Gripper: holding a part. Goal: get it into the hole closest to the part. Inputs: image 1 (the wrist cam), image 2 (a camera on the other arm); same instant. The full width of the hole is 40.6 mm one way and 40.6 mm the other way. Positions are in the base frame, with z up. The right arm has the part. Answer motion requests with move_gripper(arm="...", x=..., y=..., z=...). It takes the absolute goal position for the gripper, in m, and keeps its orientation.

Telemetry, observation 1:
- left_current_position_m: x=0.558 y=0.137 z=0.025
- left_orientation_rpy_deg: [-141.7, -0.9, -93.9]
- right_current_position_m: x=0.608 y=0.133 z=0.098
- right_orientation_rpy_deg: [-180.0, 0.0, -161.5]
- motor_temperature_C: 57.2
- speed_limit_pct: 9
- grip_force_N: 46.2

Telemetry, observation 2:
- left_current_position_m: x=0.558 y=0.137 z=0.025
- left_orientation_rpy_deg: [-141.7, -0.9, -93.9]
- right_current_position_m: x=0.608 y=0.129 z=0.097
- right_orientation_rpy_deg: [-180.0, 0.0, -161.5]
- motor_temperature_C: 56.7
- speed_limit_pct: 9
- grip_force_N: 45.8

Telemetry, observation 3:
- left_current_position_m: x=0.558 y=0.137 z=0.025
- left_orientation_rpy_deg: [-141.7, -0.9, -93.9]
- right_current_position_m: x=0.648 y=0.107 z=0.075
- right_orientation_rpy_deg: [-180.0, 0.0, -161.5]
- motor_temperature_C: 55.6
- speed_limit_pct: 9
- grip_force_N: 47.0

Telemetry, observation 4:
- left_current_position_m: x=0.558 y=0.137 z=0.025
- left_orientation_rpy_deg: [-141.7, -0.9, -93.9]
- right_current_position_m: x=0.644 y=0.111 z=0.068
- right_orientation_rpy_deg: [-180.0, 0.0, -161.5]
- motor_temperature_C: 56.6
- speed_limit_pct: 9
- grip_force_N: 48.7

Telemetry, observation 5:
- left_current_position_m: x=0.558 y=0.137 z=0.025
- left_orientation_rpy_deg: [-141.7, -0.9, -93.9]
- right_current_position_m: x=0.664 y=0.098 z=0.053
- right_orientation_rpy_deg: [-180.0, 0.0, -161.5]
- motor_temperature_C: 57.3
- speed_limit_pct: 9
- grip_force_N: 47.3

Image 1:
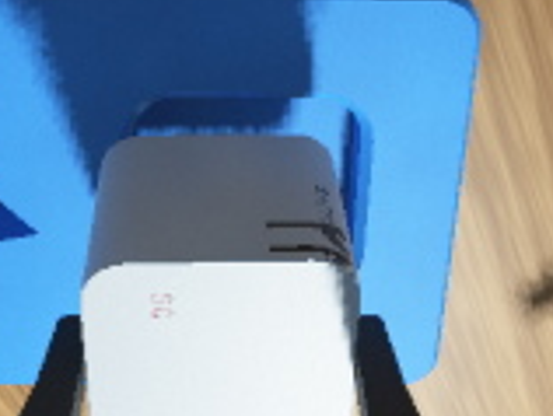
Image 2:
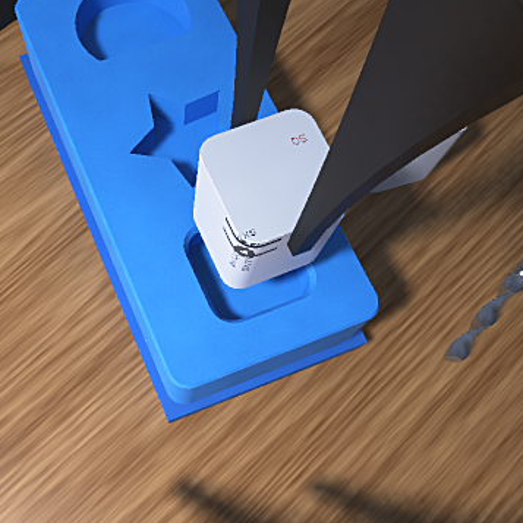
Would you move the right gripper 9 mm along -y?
move_gripper(arm="right", x=0.664, y=0.089, z=0.053)

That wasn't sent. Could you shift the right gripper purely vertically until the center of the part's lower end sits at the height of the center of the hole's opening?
move_gripper(arm="right", x=0.664, y=0.098, z=0.042)

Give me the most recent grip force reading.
47.3 N
